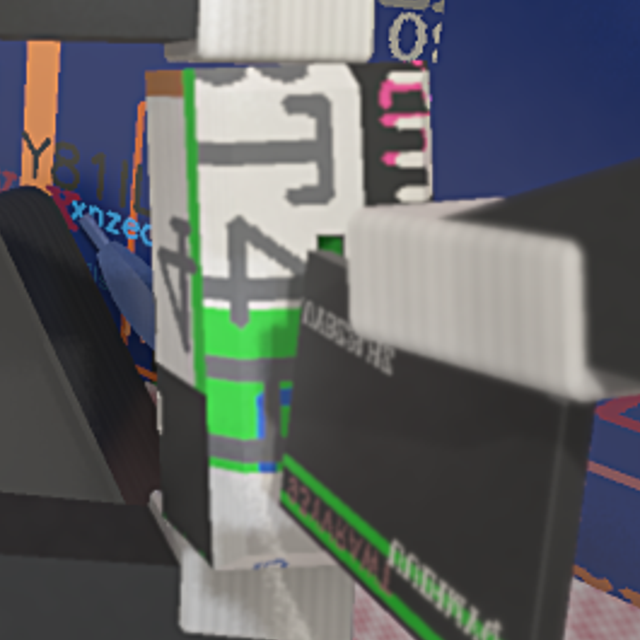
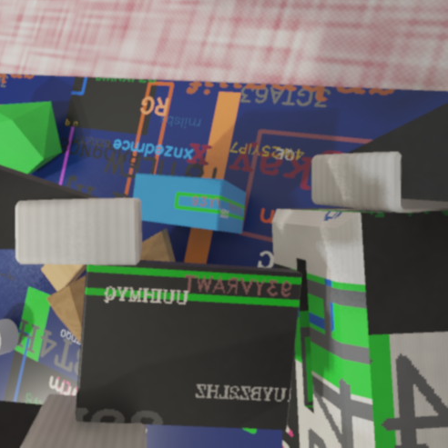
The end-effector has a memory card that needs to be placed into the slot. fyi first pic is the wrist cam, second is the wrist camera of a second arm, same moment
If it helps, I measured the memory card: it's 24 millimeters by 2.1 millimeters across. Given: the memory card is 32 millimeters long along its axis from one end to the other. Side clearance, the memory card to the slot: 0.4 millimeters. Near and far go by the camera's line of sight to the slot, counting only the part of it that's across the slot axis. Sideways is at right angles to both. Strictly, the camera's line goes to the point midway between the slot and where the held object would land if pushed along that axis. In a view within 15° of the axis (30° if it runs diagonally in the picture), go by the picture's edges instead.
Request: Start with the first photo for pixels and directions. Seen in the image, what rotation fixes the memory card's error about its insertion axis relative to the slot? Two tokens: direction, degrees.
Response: anticlockwise 5.8
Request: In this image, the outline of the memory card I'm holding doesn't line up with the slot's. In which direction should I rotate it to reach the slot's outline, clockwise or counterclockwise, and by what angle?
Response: Counterclockwise, 5.8°.
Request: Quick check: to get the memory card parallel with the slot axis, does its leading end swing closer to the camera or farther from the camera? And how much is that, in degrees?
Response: Farther, 2.5 degrees
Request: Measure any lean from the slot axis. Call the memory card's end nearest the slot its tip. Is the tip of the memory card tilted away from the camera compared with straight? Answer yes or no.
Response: no
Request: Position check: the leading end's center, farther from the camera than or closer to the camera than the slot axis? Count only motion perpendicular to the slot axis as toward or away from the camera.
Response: Closer
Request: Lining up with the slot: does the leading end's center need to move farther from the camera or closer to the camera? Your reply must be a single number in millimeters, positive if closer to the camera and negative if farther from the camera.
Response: -5
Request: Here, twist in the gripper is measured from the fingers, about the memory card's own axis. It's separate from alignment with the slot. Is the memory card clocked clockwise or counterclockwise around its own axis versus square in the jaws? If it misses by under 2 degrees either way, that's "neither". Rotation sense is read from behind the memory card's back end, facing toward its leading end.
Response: Clockwise
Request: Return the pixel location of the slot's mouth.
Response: [335, 362]
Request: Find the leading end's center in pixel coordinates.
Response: [303, 379]
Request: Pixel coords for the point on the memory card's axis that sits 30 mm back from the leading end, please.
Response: [537, 545]
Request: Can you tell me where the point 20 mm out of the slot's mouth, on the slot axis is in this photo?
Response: [470, 426]
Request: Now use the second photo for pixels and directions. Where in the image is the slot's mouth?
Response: [305, 333]
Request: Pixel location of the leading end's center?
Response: [291, 349]
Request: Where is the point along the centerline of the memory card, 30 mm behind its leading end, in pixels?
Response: [94, 338]
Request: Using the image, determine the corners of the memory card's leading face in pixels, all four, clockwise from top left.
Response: [295, 269], [302, 273], [287, 430], [280, 421]
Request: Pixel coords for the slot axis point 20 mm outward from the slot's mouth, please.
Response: [187, 338]
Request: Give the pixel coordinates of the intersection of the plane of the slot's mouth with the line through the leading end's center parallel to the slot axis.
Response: [328, 347]
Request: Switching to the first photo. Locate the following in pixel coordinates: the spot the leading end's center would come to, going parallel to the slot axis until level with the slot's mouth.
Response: [273, 363]
